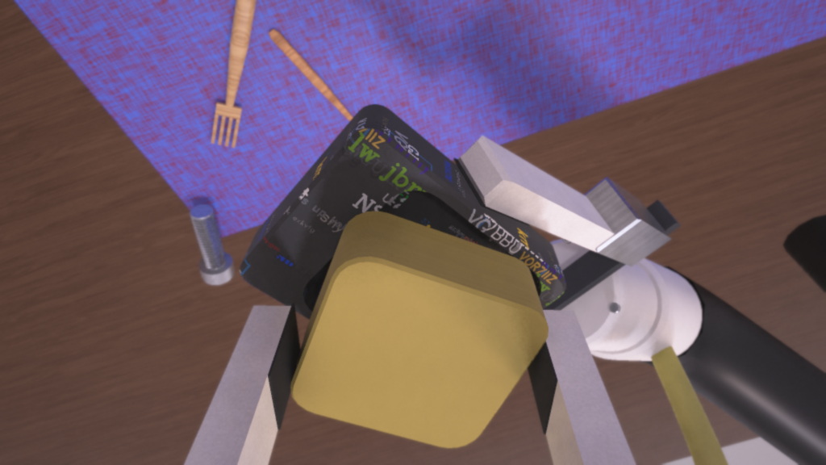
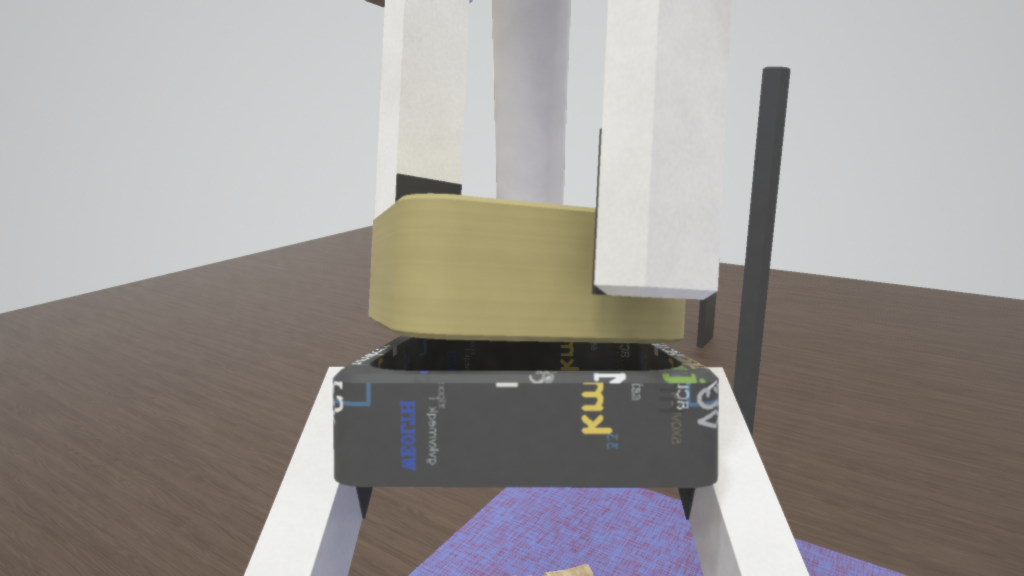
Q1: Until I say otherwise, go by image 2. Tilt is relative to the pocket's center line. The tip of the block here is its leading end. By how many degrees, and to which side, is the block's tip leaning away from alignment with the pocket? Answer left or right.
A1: 3 degrees, left
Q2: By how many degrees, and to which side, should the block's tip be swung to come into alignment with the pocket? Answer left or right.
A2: 3 degrees, right
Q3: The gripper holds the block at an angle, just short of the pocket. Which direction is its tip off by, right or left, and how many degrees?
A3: Left, 3 degrees
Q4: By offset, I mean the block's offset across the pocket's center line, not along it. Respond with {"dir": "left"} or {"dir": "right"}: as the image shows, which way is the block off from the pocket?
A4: {"dir": "left"}
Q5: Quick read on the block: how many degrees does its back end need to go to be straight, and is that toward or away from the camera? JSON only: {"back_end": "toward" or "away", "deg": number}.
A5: {"back_end": "toward", "deg": 2}
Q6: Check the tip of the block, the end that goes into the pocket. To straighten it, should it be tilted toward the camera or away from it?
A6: Away from it
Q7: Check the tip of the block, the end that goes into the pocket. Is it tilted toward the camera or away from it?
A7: Toward the camera
